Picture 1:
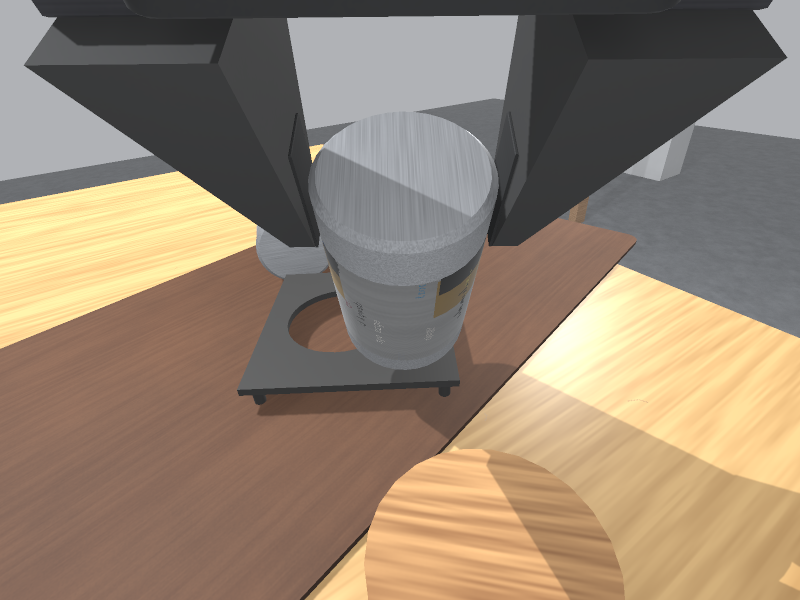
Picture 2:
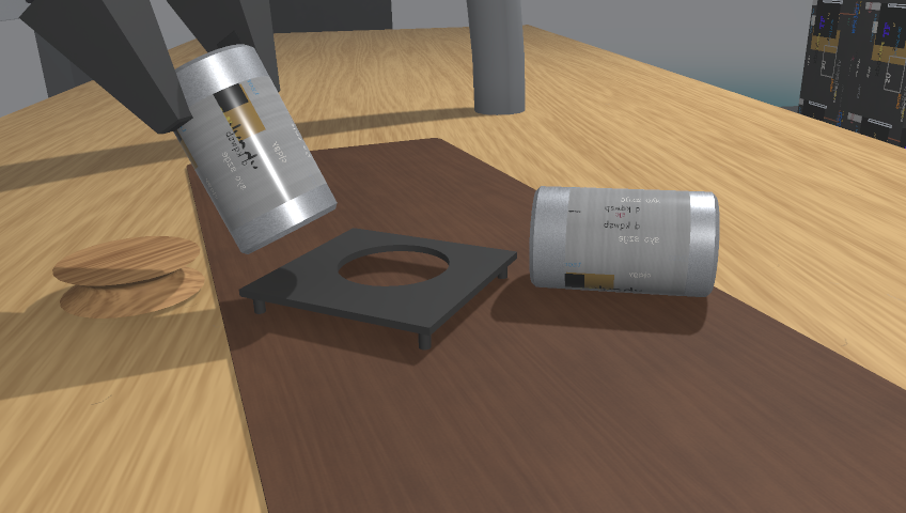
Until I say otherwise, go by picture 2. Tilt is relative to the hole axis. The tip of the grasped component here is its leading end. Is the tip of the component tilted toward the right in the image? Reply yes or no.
yes

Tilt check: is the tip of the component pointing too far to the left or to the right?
right

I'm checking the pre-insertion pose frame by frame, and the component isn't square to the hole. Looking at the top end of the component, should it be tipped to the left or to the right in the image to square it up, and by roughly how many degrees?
To the right, about 23°

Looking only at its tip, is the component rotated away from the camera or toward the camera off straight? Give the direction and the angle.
Toward the camera, 16°

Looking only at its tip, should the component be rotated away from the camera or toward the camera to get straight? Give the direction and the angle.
Away from the camera, 16°

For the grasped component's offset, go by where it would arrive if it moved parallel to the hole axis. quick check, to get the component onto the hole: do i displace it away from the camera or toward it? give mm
away from the camera, 6.6 mm

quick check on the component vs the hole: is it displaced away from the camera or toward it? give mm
toward the camera, 6.6 mm

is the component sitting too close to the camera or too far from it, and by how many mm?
too close to the camera, 6.6 mm

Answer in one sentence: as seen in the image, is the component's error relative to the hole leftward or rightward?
Its error is leftward.

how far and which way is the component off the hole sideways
44.1 mm left
